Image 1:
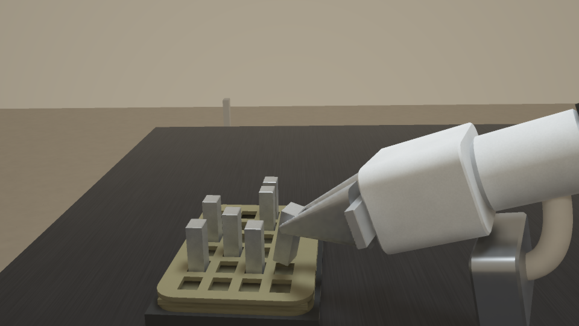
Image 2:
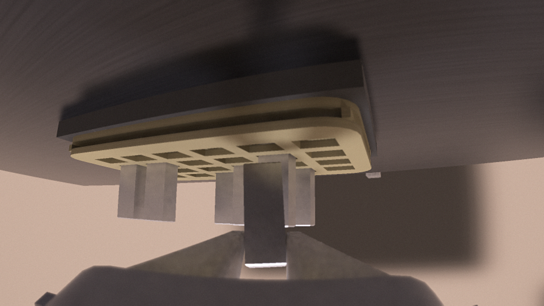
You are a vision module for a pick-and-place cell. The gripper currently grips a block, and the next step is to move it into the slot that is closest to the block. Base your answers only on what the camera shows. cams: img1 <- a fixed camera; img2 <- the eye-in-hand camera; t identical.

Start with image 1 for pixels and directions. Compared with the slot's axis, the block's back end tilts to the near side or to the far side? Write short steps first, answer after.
Tip at (284, 258)
30 mm back along its center line: (291, 220)
If it were straight, that would be at (284, 216)
The difference has a component of 2.6 px to the near side
At about 0.61 px/mm, that's 2.6 / 0.61 = 4.3 mm
Its back end leans asin(4.3 / 30) = 8° that way, so its tip points to the far side
So: Near side
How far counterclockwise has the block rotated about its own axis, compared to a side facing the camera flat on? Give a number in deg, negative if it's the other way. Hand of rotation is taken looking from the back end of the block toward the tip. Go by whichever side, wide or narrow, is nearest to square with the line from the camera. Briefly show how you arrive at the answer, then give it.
Across its tip, its midline runs from (278, 255) to (291, 261)
Square to the camera, that would run from (277, 257) to (291, 259)
So it's rolled about 19° clockwise
So: -19
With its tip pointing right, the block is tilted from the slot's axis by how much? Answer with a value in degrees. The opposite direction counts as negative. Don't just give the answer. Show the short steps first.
Tip at (284, 258)
30 mm back along its center line: (291, 220)
If it were straight, that would be at (284, 216)
The difference has a component of 7.6 px right
At about 1.55 px/mm, that's 7.6 / 1.55 = 4.9 mm
Its back end leans asin(4.9 / 30) = 9° that way, so its tip points left
So: -9
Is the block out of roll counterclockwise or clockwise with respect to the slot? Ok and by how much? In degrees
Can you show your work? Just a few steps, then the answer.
Across its tip, its midline runs from (278, 255) to (291, 261)
Matched to the slot, that would run from (277, 257) to (291, 259)
So it's rolled about 20° clockwise
So: 20 degrees clockwise
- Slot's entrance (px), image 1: (284, 268)
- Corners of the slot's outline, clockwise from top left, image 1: (276, 262), (294, 263), (292, 274), (273, 274)
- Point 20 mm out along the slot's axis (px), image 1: (283, 241)
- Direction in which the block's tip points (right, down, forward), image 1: [-0.15, 0.89, 0.43]
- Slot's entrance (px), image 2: (260, 148)
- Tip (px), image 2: (262, 167)
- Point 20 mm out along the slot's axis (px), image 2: (259, 197)
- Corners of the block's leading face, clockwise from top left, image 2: (244, 163), (279, 161), (279, 171), (247, 172)
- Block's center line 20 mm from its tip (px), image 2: (264, 216)
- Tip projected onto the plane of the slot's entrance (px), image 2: (263, 147)
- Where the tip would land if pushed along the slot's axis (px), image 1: (284, 269)
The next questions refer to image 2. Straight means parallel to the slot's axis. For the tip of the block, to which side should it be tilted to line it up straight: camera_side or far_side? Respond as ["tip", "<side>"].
["tip", "camera_side"]
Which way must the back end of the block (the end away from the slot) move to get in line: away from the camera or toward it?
Away from the camera
